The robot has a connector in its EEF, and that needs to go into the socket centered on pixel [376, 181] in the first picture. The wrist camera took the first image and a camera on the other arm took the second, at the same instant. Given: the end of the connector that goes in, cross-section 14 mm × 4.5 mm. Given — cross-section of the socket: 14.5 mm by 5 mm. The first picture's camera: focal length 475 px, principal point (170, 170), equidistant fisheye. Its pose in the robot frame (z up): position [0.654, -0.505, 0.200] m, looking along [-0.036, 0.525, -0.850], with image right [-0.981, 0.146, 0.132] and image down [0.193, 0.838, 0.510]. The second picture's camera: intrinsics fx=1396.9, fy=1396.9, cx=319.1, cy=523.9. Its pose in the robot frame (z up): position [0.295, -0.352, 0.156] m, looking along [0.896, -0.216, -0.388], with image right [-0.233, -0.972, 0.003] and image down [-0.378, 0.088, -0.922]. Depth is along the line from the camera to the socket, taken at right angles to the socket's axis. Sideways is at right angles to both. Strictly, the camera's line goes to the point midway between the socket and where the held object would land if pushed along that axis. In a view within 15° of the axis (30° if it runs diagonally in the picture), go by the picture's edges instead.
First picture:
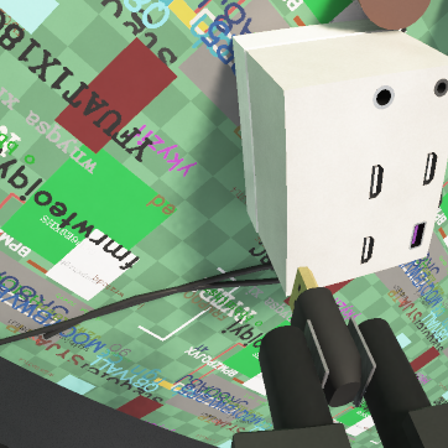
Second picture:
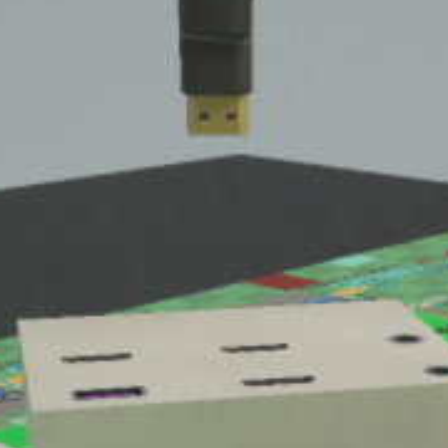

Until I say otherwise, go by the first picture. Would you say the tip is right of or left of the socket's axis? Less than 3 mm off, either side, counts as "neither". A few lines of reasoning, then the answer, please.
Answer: Tip at (300, 284), socket at (376, 181)
Gap along the axis ≈ 38.3 mm
Pushed straight in, it lands at (262, 206)
Its miss has a component of 108.4 px left
Scale that way ≈ 2.85 px/mm
Offset = 108.4 / 2.85 = 38.0 mm
=> left

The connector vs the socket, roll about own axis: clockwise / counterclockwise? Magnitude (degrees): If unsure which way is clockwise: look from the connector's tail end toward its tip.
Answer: clockwise, 10°

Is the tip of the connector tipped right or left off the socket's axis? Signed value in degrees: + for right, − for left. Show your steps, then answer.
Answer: Tip at (300, 284)
30 mm back along its center line: (335, 370)
If it were straight, that would be at (340, 369)
The difference has a component of 4.2 px left
At about 4.19 px/mm, that's 4.2 / 4.19 = 1.0 mm
Its tail end leans asin(1.0 / 30) = 2° that way, so its tip points right
=> 2
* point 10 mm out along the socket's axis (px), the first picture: (389, 196)
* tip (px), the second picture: (218, 134)
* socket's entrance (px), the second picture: (255, 348)
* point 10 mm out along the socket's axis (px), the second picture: (254, 302)
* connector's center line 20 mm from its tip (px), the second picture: (216, 42)
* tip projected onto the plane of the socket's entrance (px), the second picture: (222, 299)
